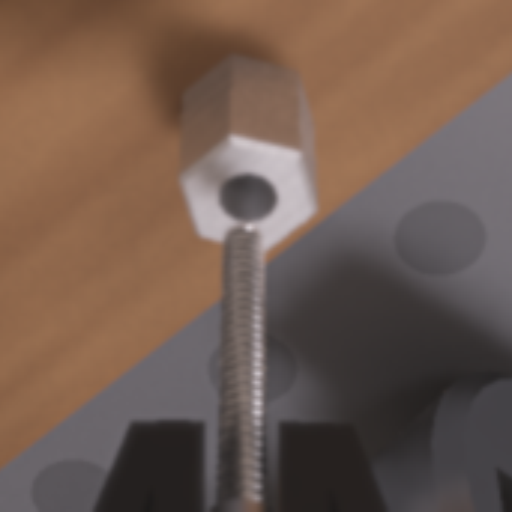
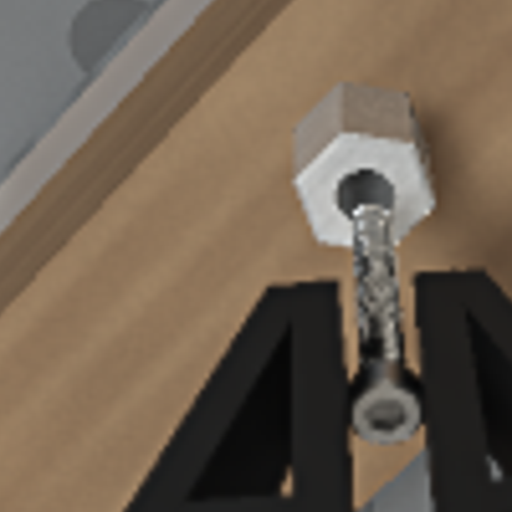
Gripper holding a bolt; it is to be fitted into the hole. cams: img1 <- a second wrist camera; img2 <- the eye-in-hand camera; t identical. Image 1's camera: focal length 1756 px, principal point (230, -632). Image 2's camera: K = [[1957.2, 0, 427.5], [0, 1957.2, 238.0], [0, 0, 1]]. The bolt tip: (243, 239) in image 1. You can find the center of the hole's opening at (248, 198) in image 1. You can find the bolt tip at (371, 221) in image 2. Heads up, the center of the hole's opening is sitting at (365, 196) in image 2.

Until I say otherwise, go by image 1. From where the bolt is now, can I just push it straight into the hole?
Yes. It's lined up and straight, so guide it straight in.
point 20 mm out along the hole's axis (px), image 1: (247, 433)
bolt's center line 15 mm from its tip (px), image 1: (241, 419)
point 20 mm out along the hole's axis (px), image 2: (375, 338)
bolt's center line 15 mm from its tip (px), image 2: (380, 330)
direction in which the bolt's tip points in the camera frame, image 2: [-0.06, -0.47, 0.88]
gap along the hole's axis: 4 mm
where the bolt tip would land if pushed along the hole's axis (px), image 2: (370, 196)
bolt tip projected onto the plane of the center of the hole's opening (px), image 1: (243, 198)
